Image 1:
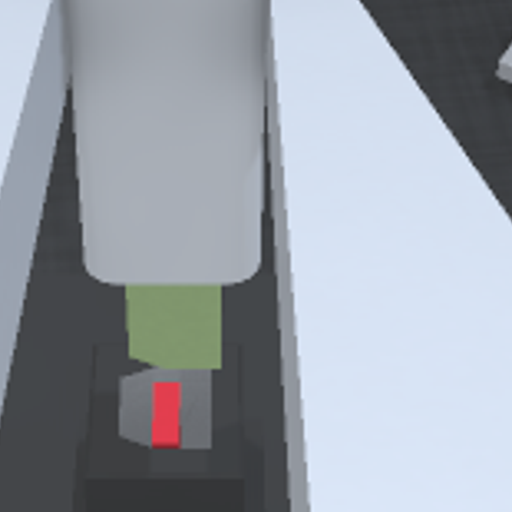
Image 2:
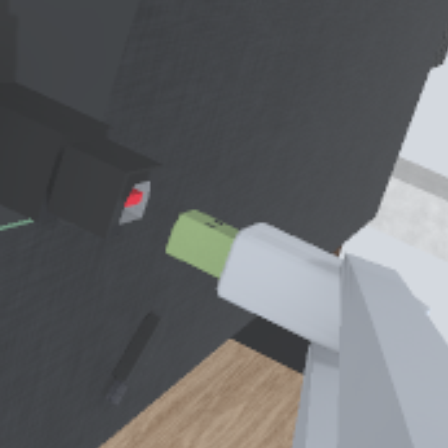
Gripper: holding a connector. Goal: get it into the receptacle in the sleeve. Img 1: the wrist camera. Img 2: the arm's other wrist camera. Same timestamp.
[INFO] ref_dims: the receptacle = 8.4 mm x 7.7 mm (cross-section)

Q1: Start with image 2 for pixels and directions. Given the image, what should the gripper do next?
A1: Shift the connector 1 mm up in the image. Then slide it straight in.
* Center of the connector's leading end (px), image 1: (176, 330)
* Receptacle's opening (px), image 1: (165, 406)
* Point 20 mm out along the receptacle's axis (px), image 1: (160, 241)
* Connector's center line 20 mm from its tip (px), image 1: (171, 150)
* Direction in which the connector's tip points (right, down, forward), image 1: [0.00, 0.78, 0.63]
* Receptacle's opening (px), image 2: (136, 202)
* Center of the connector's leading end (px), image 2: (180, 229)
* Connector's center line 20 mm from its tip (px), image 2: (278, 276)
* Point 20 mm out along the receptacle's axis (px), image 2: (231, 247)
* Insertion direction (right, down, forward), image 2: [-0.89, -0.41, 0.22]
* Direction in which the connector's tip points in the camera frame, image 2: [-0.89, -0.41, 0.22]
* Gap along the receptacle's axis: 10 mm
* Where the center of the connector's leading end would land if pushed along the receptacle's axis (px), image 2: (134, 207)
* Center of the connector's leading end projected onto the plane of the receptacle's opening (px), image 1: (178, 408)
